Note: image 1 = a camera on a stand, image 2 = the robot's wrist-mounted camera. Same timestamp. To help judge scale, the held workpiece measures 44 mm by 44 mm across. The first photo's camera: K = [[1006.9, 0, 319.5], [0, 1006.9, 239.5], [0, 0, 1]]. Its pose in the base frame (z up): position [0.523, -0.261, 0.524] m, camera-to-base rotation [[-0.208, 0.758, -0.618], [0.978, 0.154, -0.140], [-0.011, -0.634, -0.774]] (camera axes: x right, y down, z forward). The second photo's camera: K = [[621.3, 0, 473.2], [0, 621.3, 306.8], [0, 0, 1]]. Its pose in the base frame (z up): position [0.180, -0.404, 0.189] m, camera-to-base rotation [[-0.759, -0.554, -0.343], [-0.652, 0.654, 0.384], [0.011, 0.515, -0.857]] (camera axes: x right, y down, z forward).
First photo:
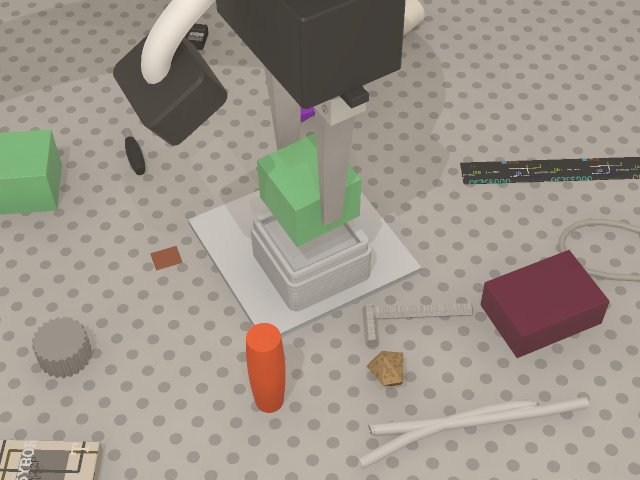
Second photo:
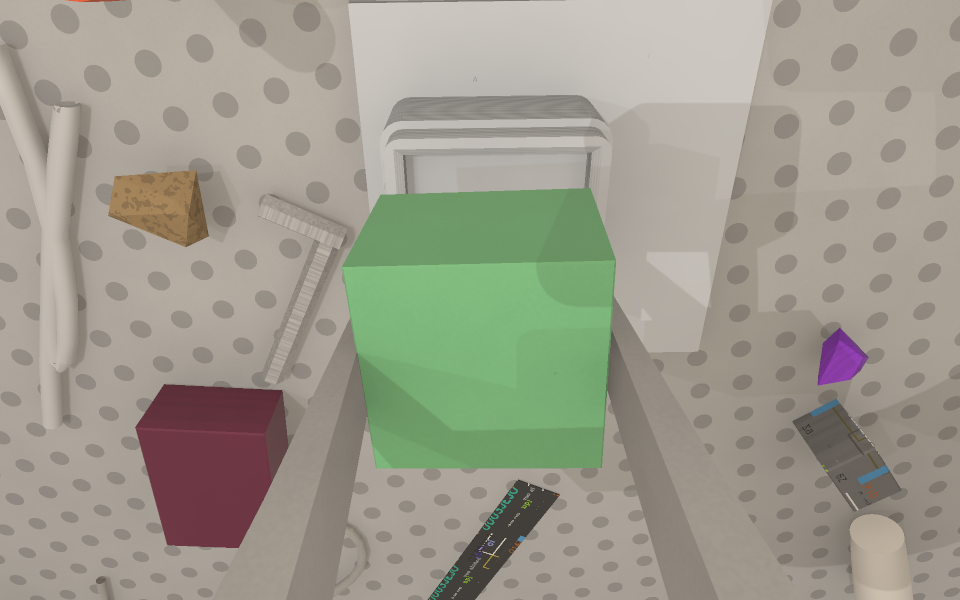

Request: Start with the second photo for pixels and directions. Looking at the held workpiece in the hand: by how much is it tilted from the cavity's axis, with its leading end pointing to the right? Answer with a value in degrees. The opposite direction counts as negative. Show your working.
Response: Leading end at [488, 284]
30 mm back along its center line: [483, 358]
If it were straight, that would be at [493, 362]
The difference has a component of 9.2 px to the left
At about 5.4 px/mm, that's 9.2 / 5.4 = 1.7 mm
Its rear end leans asin(1.7 / 30) = 3° that way, so its leading end points to the right
Answer: 3

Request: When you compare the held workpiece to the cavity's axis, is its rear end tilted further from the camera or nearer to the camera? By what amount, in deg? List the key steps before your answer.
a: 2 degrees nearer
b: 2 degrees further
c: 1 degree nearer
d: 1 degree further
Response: Leading end at [488, 284]
30 mm back along its center line: [483, 358]
If it were straight, that would be at [493, 362]
The difference has a component of 4.2 px nearer to the camera
At about 4.39 px/mm, that's 4.2 / 4.39 = 1.0 mm
Its rear end leans asin(1.0 / 30) = 2° that way, so its leading end points further from the camera
Answer: a

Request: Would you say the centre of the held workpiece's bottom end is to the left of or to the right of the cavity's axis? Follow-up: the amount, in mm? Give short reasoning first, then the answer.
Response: Leading end at [488, 284], cavity at [497, 243]
Gap along the axis ≈ 24.8 mm
Pushed straight in, it lands at [485, 238]
Its miss has a component of 11.3 px to the left
Scale that way ≈ 3.82 px/mm
Offset = 11.3 / 3.82 = 3.0 mm
Answer: Left, 3.0 mm

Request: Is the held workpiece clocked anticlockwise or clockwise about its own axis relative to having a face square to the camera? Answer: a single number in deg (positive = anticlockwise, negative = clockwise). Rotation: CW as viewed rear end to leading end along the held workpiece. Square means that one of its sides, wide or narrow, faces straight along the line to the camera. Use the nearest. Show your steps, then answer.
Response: Across its leading end, its midline runs from [392, 286] to [586, 282]
Square to the camera, that would run from [391, 278] to [585, 289]
So it's rolled about 5° anticlockwise
Answer: 5

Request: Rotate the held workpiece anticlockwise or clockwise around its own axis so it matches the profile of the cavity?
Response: Clockwise

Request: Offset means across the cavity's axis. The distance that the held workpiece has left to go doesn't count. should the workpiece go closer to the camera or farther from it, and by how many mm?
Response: farther from the camera, 1.7 mm

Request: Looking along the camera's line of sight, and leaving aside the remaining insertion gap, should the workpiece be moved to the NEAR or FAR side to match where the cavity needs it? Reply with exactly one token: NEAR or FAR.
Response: FAR

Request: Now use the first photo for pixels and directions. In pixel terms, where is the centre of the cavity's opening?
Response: [310, 228]

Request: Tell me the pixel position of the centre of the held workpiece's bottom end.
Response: [309, 206]

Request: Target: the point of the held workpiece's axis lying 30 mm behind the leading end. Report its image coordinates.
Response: [308, 175]

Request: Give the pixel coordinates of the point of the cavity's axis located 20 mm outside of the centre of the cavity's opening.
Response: [309, 207]

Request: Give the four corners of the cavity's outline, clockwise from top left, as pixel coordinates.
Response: [260, 218], [324, 191], [360, 239], [295, 268]

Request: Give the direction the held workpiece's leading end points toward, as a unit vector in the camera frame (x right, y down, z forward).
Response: [0.01, 0.58, 0.81]

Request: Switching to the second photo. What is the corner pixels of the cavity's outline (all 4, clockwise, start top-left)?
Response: [402, 157], [593, 154], [578, 317], [413, 319]

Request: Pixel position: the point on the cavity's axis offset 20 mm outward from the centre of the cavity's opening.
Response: [500, 279]

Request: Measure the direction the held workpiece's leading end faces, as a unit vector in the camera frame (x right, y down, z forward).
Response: [0.05, -0.49, 0.87]

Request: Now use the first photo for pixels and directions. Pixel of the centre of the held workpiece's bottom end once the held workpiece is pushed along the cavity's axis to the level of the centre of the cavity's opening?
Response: [310, 233]
